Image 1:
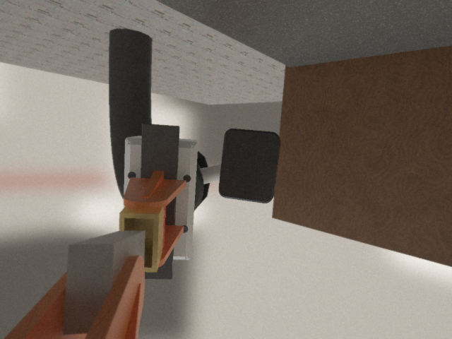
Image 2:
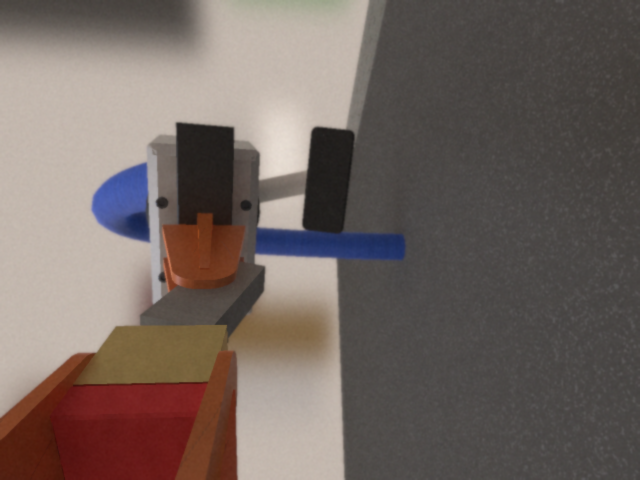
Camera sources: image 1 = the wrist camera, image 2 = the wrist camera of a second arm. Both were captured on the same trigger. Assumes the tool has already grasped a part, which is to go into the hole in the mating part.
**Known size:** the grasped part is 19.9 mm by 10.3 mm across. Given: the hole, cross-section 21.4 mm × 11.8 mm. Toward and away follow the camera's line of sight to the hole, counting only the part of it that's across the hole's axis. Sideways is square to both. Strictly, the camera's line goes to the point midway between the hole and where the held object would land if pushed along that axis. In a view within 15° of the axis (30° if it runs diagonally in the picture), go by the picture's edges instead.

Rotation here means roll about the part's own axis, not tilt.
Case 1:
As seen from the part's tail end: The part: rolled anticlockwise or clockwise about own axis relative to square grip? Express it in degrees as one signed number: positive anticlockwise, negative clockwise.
0
